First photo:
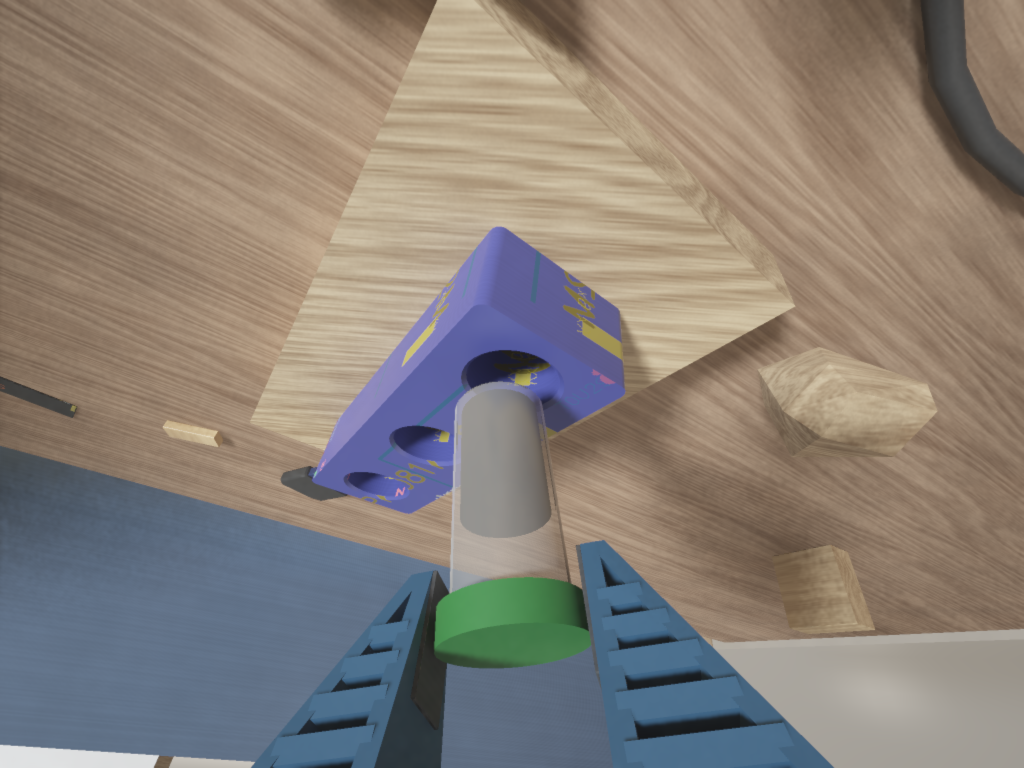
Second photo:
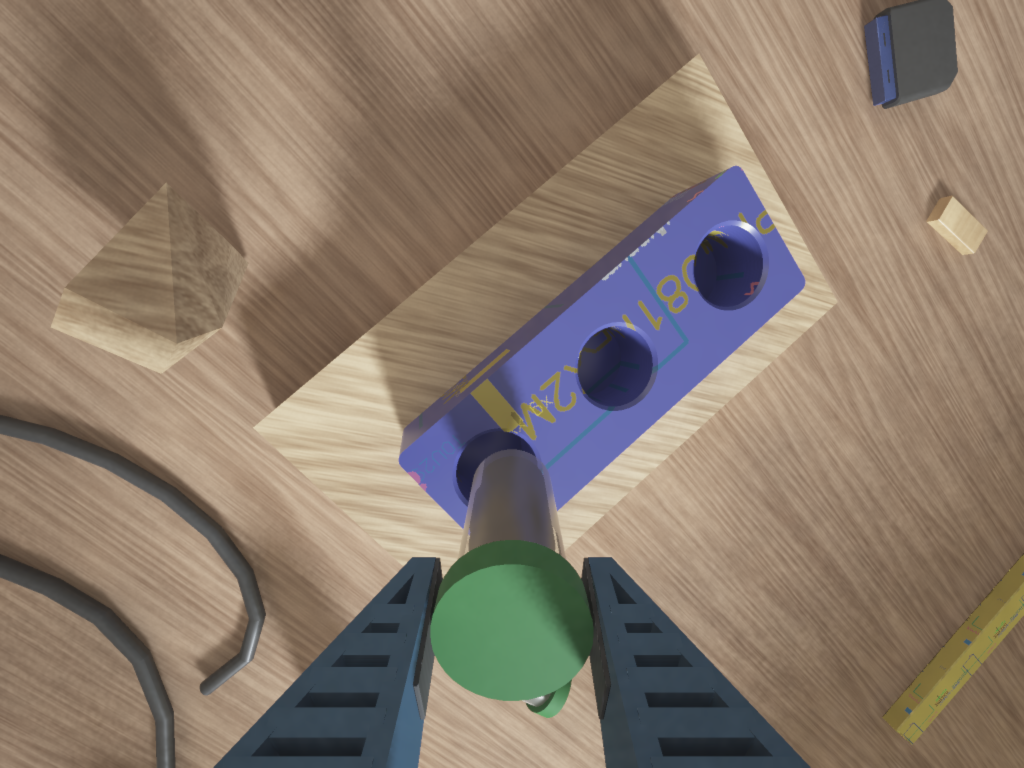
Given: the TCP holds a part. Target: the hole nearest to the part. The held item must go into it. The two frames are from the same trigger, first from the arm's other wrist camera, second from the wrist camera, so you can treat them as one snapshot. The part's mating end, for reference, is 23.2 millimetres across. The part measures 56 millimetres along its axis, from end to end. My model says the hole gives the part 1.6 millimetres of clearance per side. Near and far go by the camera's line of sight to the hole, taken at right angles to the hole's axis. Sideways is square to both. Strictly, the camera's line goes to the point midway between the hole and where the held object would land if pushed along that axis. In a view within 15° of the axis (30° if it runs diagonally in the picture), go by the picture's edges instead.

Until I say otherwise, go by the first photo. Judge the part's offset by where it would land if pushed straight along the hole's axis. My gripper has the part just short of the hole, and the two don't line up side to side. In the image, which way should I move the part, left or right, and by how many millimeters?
Right, 2.6 mm
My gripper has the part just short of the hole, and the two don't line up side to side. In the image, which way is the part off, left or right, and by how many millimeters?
Left, 2.6 mm
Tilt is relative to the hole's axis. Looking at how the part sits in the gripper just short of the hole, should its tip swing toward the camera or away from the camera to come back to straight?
Its tip should swing 8.6° toward the camera.
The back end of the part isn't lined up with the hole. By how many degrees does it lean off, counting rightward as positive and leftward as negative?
+9.5°
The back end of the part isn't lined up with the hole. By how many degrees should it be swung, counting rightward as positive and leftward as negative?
-9.5°
